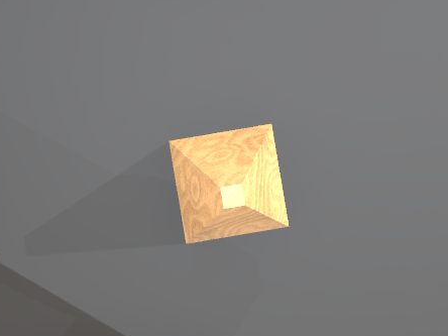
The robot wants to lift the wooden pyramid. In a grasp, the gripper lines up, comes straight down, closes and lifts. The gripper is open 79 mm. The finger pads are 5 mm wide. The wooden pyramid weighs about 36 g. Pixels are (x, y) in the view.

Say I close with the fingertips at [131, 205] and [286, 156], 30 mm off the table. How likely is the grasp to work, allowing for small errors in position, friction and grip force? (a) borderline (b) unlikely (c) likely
a
